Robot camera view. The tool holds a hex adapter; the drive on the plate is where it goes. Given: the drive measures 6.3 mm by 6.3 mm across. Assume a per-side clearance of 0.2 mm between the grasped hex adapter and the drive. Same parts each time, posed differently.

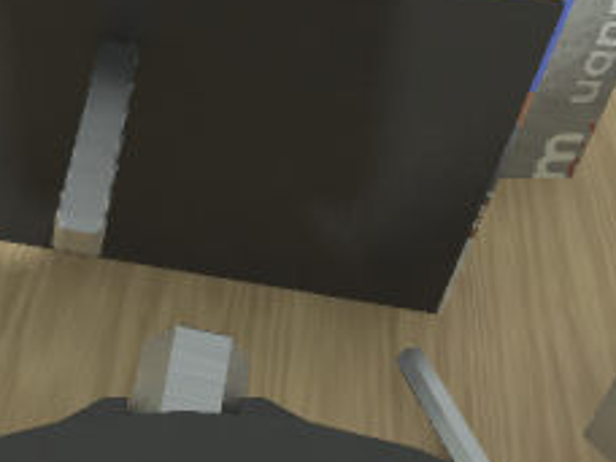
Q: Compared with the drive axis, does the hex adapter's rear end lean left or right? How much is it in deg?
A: left, 3 degrees
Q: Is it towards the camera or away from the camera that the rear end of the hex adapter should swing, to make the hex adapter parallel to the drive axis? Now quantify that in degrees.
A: towards, 18 degrees
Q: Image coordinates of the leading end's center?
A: (197, 350)
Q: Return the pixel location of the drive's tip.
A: (76, 241)
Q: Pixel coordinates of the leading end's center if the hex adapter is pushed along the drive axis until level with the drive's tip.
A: (204, 260)

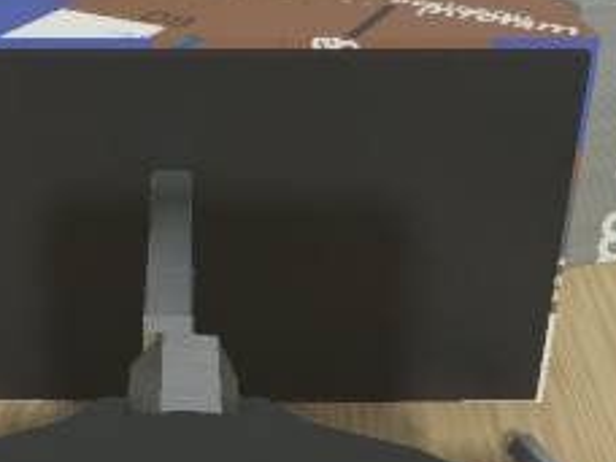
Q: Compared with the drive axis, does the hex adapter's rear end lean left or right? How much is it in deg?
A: 0 degrees
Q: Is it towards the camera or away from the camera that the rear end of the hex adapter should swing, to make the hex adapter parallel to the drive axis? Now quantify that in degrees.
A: 0 degrees
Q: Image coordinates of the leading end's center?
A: (184, 371)
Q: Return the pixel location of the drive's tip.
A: (168, 343)
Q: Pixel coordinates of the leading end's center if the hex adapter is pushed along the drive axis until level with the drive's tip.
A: (184, 330)

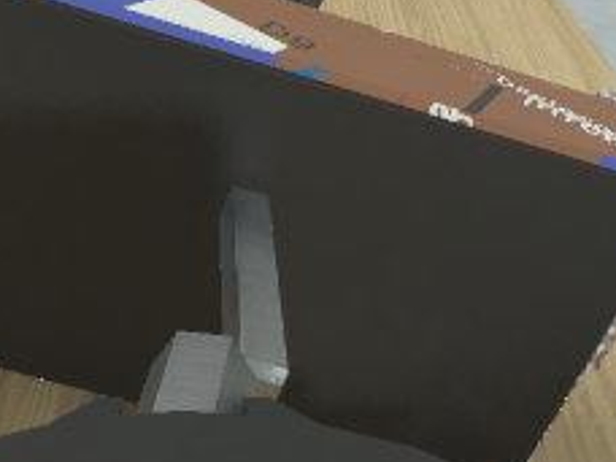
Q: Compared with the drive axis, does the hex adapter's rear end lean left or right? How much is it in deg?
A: left, 9 degrees
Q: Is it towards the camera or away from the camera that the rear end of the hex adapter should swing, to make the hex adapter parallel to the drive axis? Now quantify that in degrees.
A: away, 2 degrees
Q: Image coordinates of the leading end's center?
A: (204, 371)
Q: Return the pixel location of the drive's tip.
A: (256, 391)
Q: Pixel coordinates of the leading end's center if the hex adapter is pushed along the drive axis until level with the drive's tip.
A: (204, 365)

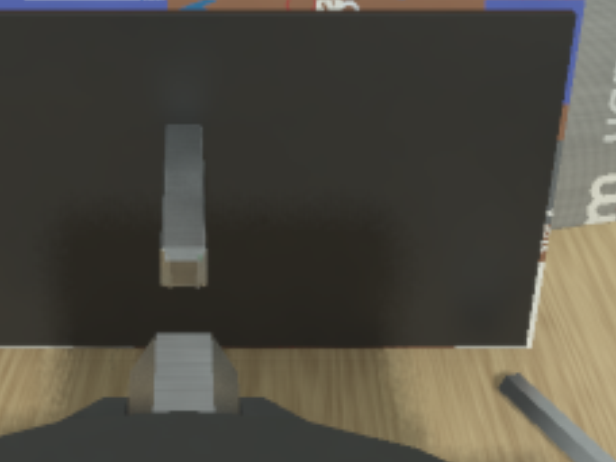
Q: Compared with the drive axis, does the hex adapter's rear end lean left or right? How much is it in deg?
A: 0 degrees
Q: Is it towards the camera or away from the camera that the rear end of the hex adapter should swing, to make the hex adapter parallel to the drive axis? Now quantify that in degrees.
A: 0 degrees
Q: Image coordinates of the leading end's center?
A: (183, 371)
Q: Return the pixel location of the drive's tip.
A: (183, 272)
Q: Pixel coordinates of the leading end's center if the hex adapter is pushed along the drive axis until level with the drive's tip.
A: (183, 272)

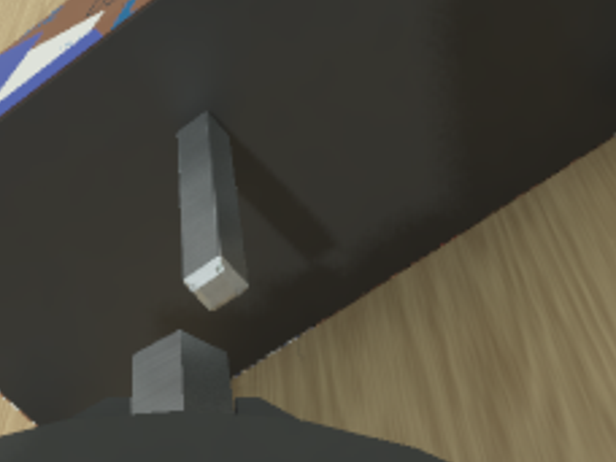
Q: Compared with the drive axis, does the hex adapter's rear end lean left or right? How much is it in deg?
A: right, 1 degree
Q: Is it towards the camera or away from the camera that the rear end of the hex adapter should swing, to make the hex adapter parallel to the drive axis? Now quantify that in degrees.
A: away, 8 degrees
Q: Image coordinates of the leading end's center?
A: (180, 376)
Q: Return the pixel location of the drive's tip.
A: (216, 290)
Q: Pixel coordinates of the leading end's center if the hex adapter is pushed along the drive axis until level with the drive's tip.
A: (178, 310)

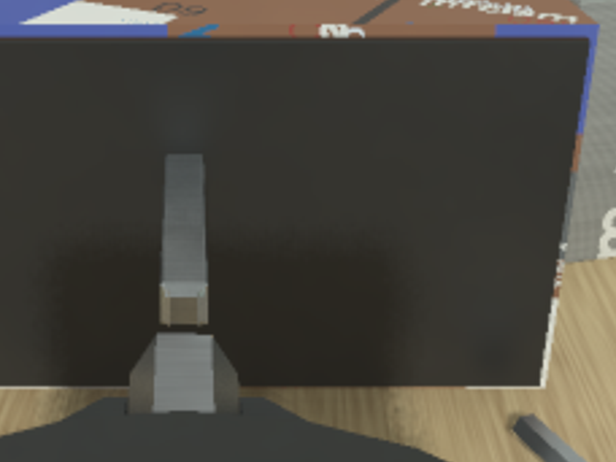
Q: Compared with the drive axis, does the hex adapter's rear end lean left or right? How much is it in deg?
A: 0 degrees
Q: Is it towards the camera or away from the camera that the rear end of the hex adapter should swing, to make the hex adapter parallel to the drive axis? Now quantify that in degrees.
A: 0 degrees
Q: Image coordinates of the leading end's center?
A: (183, 373)
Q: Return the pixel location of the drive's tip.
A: (184, 309)
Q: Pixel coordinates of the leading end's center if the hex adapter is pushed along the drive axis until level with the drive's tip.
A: (183, 309)

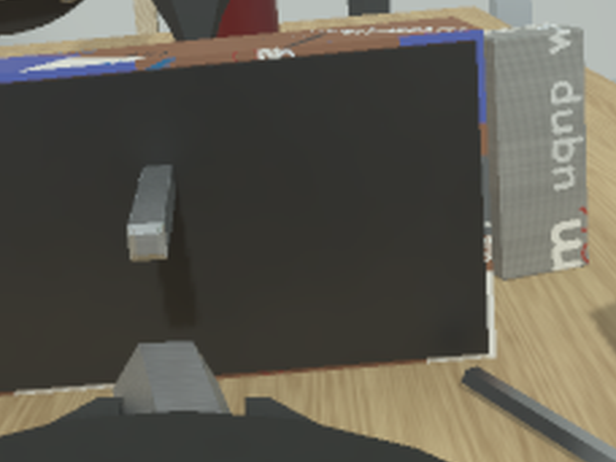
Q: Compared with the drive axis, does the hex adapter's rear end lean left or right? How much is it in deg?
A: right, 9 degrees
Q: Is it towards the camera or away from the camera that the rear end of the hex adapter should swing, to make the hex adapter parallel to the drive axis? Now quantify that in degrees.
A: away, 3 degrees
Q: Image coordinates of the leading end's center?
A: (165, 385)
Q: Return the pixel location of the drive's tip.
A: (146, 244)
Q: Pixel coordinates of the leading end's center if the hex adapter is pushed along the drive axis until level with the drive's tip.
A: (178, 254)

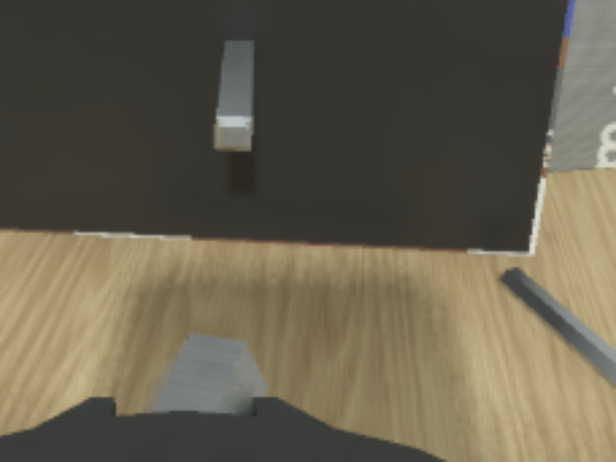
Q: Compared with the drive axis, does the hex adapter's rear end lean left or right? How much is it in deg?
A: left, 10 degrees
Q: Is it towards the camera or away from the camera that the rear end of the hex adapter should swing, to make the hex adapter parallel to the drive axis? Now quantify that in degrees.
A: away, 3 degrees
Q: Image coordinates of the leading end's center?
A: (216, 376)
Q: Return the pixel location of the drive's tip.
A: (233, 136)
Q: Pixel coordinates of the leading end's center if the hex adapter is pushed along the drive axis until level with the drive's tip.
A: (231, 158)
